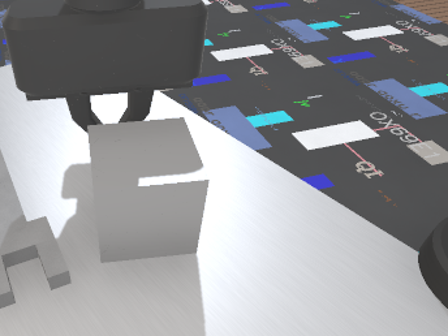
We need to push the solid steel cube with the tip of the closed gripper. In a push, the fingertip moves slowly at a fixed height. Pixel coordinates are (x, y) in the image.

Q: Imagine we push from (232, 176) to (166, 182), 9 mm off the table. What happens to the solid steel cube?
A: It slides, and turns counterclockwise by about 35° (seen from above).

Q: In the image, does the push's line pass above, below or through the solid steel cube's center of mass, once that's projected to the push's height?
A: Above it

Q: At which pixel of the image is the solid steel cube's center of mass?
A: (142, 189)

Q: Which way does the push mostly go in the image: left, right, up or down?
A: left
